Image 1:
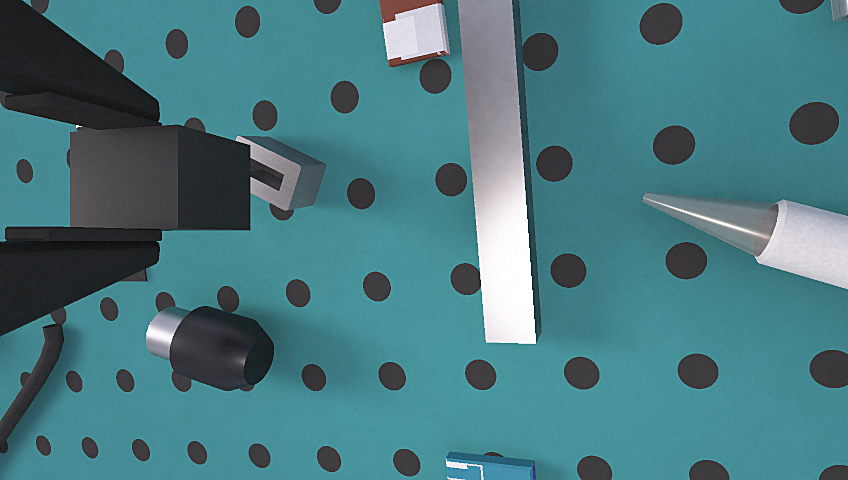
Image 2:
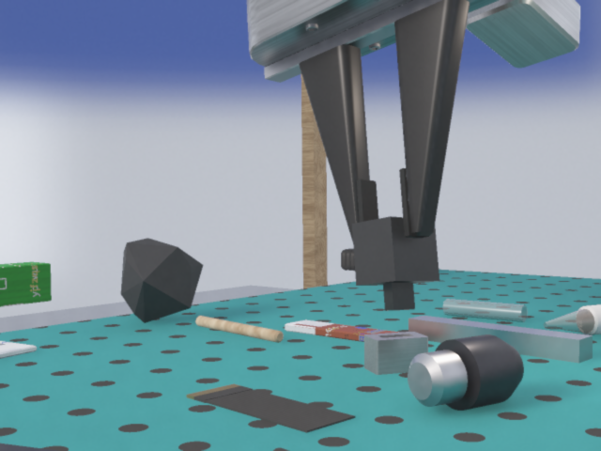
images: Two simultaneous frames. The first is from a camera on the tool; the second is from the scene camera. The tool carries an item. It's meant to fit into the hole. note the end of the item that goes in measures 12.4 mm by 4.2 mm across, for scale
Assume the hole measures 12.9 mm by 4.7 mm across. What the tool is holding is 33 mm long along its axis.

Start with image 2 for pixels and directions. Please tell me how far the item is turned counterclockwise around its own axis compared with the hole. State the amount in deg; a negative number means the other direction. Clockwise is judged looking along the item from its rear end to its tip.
25
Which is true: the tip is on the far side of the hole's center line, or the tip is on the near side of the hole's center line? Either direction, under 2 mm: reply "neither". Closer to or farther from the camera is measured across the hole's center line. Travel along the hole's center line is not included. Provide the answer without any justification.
Near side
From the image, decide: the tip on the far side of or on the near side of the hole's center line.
Near side
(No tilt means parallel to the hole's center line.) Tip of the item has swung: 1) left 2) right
2
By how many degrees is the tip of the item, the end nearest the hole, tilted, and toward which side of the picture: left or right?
4° to the right
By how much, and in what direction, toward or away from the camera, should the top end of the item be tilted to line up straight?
9° toward the camera
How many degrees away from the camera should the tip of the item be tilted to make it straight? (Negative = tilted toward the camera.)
9°
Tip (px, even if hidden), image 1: (229, 192)
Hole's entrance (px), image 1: (262, 173)
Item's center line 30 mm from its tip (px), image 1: (135, 180)
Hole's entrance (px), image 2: (395, 335)
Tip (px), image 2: (400, 310)
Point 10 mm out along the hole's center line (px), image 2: (395, 309)
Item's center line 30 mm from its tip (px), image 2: (394, 230)
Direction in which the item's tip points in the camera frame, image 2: [0.06, 0.99, -0.14]
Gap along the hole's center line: 10 mm
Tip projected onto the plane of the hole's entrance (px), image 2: (400, 338)
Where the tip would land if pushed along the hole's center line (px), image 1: (255, 189)
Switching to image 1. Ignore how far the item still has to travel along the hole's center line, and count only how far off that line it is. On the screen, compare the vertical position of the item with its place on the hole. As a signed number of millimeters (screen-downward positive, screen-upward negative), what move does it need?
-4 mm
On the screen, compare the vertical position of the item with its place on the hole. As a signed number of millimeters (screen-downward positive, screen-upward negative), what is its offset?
+4 mm
